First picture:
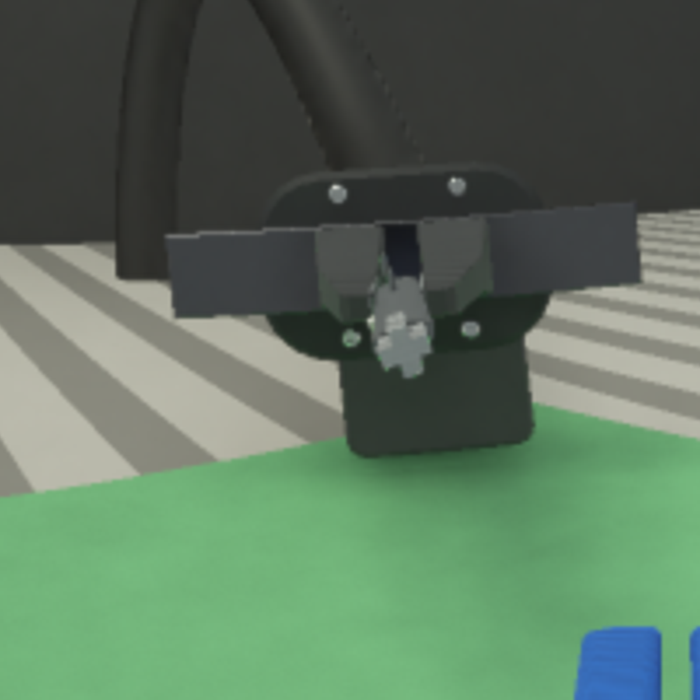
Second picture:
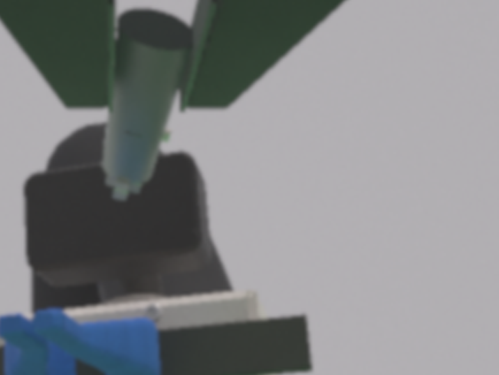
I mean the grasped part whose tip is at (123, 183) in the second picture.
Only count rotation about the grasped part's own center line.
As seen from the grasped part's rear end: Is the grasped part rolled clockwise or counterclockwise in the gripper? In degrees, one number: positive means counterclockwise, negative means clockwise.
-16

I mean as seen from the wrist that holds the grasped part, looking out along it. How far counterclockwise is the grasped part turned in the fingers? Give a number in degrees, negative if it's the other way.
-16

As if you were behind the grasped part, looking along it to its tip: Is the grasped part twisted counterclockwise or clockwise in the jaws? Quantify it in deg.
16° clockwise
